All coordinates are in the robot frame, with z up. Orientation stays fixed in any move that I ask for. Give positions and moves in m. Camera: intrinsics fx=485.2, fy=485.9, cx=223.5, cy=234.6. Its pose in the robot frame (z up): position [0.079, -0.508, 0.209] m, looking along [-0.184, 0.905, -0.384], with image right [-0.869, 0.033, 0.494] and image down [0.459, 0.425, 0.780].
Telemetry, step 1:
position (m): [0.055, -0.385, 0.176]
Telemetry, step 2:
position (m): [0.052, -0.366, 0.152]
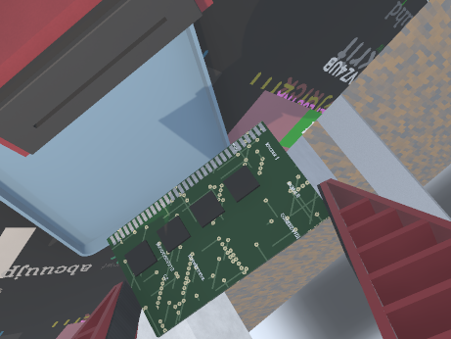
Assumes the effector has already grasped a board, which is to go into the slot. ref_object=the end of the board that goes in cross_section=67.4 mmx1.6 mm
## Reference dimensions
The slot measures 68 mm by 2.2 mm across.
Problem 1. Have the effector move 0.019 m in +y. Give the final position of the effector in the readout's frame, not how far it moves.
[0.052, -0.347, 0.152]
